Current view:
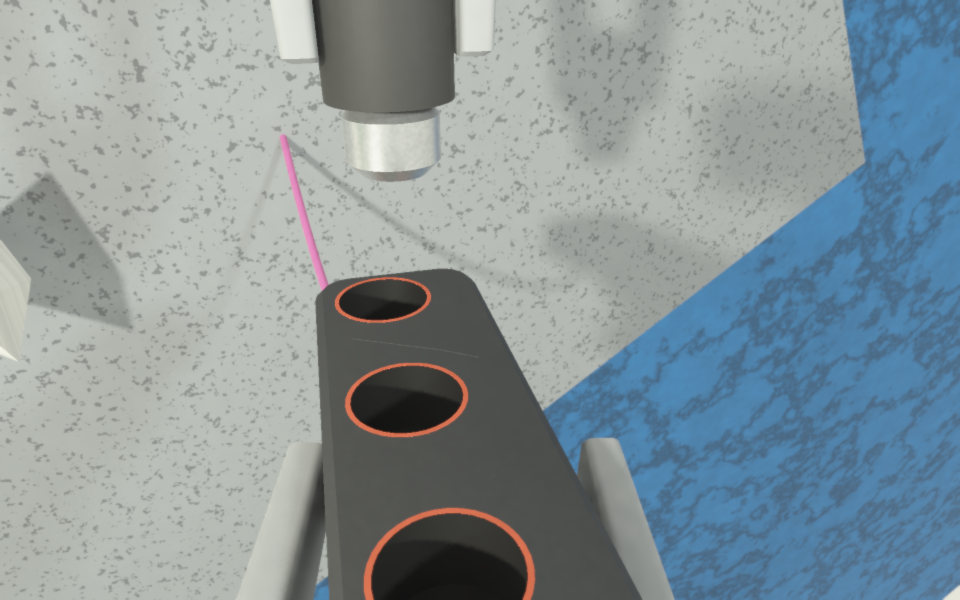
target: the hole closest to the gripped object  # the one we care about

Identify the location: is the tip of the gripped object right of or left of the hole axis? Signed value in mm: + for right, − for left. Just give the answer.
4.4
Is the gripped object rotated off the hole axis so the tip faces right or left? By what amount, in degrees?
0°
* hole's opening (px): [383, 298]
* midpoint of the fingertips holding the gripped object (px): [387, 55]
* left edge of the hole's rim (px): [338, 302]
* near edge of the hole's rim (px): [384, 320]
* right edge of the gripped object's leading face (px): [427, 169]
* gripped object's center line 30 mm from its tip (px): [383, 3]
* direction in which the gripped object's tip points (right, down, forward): [0.01, 0.88, 0.47]
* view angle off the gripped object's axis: 73°
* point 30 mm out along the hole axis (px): [371, 161]
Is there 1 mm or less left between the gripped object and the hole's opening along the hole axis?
no
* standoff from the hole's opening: 27.6 mm
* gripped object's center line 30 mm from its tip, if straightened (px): [383, 3]
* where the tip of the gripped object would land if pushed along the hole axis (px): [403, 296]
